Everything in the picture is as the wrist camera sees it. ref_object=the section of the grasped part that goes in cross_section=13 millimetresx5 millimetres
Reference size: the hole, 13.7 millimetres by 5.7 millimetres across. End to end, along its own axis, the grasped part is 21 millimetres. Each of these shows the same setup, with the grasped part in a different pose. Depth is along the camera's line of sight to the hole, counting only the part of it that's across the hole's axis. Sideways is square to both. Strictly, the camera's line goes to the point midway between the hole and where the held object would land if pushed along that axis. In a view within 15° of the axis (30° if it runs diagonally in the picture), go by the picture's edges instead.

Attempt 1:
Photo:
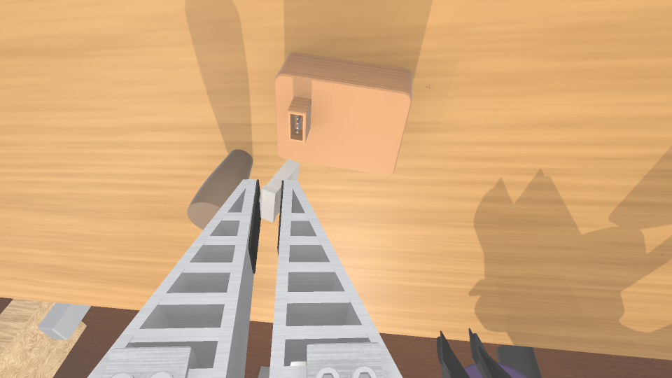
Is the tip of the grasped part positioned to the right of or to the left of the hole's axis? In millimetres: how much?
5.3 mm right

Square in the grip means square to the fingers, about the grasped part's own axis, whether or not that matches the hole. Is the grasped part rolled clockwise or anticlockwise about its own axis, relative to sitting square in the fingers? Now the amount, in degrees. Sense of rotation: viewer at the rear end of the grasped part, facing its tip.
6° clockwise

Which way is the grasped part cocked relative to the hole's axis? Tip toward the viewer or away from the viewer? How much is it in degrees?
1° away

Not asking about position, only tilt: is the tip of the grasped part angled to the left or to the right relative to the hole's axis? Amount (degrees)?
13° right

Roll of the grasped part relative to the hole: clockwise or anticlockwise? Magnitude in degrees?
4° clockwise

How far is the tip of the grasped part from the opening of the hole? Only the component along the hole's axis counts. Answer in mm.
29.1 mm

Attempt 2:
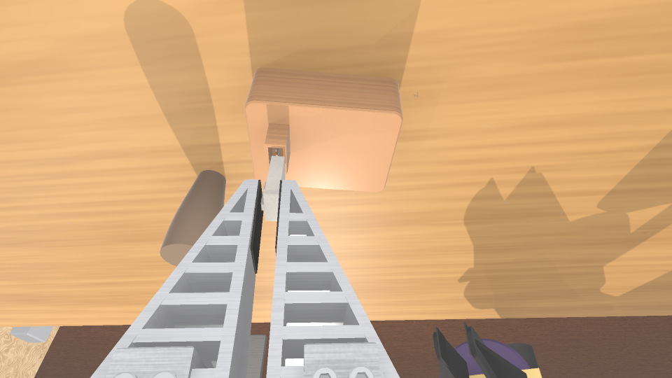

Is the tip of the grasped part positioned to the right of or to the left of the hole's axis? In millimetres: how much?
1.6 mm right

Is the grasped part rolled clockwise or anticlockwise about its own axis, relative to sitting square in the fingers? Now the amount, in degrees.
0°

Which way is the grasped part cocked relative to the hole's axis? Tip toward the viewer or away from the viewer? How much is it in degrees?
5° away

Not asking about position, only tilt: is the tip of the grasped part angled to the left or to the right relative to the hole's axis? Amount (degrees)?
0°

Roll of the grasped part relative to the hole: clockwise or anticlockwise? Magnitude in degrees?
0°

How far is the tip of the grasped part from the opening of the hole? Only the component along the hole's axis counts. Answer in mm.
3.0 mm

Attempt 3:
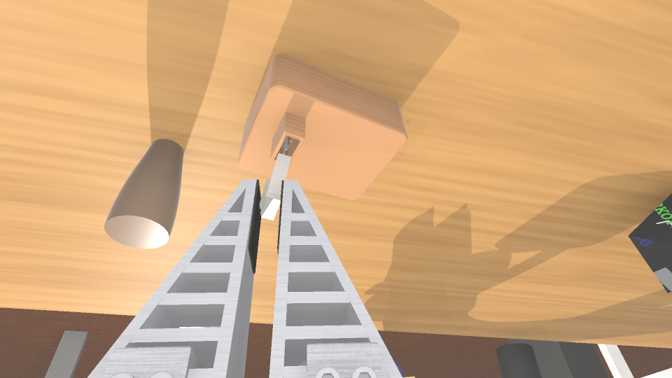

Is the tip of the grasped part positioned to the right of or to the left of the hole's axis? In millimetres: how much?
1.8 mm left

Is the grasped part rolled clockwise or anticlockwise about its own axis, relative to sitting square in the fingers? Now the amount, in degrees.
14° clockwise

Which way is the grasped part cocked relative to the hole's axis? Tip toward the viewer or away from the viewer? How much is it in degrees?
5° toward

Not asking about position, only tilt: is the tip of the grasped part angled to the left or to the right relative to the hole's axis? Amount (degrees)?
8° right

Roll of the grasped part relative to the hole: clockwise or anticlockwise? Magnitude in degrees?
9° anticlockwise

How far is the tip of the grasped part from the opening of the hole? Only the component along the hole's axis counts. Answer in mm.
3.4 mm

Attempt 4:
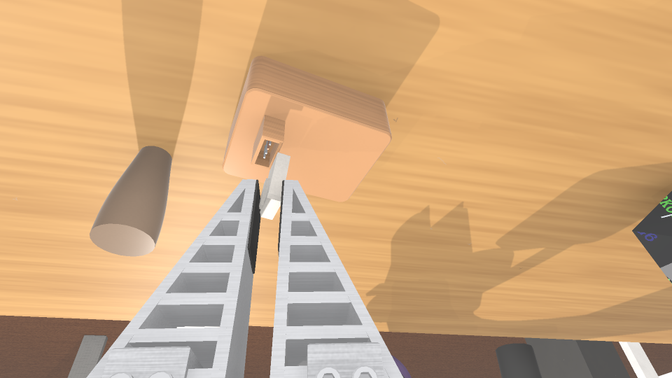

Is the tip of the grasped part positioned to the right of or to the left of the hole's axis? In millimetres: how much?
5.3 mm right

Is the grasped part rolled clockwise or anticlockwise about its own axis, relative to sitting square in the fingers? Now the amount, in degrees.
17° clockwise

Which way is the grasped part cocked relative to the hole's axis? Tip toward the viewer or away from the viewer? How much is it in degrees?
8° toward

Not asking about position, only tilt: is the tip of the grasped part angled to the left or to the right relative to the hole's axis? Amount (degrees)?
6° right

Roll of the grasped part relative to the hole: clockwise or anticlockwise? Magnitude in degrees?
2° anticlockwise

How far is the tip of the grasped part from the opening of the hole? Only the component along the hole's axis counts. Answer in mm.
1.3 mm

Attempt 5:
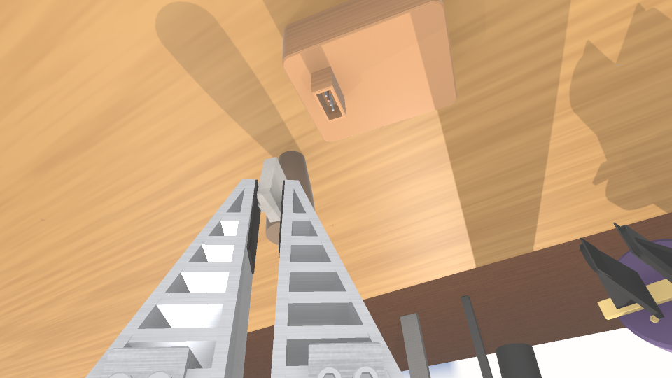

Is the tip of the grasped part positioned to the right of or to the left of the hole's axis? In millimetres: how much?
21.1 mm left

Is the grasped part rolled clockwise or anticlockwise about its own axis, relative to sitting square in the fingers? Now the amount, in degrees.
19° anticlockwise

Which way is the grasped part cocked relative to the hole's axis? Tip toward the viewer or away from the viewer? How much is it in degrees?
11° away

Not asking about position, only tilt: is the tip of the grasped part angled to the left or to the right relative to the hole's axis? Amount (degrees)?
3° right

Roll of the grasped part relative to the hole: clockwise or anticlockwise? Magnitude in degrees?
6° clockwise

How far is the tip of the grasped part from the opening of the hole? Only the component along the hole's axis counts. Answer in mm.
15.0 mm

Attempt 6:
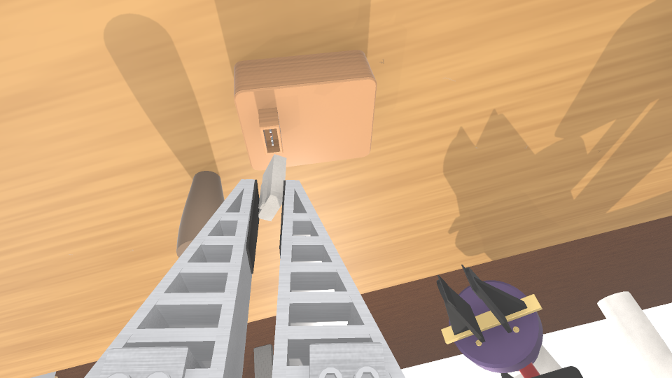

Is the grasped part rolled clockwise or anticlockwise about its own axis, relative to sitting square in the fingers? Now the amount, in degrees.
23° clockwise

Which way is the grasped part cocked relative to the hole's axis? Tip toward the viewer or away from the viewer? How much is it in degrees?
1° away

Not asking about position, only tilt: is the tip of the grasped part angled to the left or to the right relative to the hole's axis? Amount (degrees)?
8° right

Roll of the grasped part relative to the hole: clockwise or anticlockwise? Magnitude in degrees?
28° clockwise

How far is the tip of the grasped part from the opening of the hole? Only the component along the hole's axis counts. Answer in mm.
19.5 mm

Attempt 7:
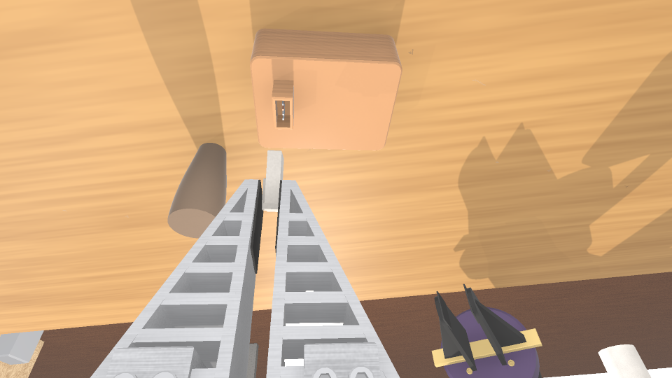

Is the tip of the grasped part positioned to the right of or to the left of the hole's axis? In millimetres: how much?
1.3 mm left

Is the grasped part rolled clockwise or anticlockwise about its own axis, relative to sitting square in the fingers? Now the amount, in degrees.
1° anticlockwise

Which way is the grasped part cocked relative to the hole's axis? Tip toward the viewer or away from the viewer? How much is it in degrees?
34° toward

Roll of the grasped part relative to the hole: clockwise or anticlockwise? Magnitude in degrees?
0°

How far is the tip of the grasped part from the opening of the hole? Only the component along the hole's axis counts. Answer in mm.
22.3 mm

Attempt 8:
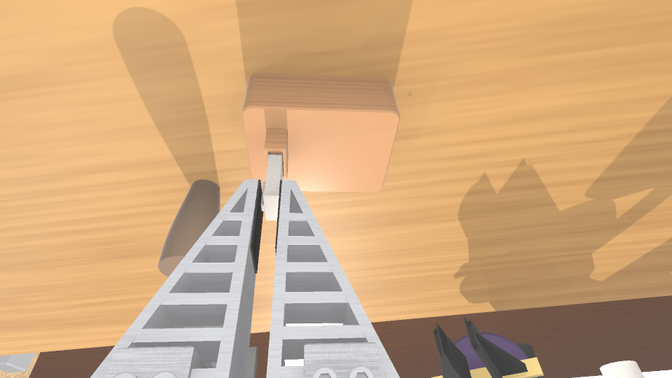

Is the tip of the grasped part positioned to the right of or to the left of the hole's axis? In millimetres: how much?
0.0 mm

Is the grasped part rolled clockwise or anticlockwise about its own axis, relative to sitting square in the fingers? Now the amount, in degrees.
0°

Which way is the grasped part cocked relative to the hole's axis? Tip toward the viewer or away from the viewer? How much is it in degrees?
0°

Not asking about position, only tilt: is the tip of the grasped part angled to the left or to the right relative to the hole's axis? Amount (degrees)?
0°

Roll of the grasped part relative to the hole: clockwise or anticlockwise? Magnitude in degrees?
0°

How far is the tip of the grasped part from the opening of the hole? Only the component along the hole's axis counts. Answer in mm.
0.8 mm
